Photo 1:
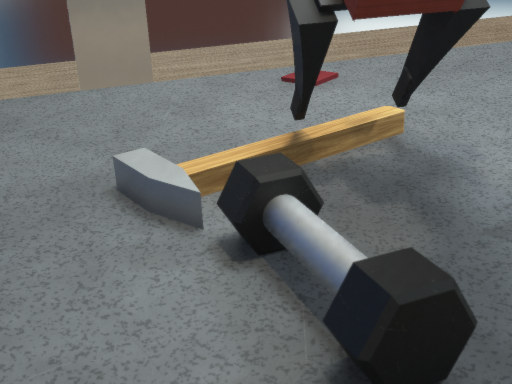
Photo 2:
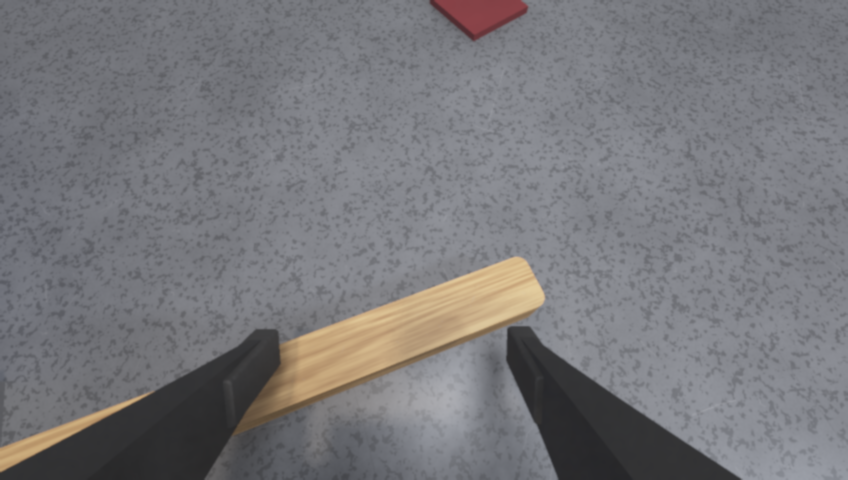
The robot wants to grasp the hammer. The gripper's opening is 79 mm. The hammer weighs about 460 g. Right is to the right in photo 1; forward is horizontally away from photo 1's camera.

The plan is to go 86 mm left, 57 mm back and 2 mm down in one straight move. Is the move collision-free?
Yes.
